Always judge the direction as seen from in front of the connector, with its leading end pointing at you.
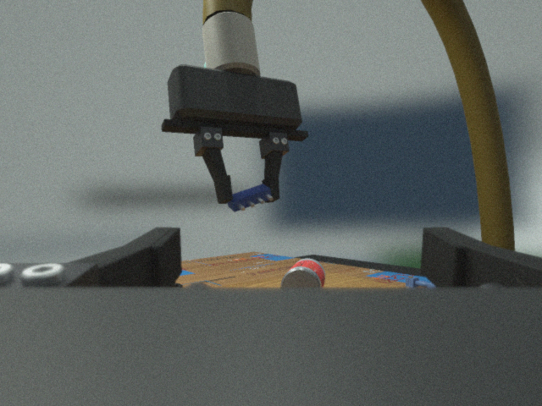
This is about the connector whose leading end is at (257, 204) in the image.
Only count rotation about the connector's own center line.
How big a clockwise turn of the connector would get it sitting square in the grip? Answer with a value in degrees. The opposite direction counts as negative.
+19
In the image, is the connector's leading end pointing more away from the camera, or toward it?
toward
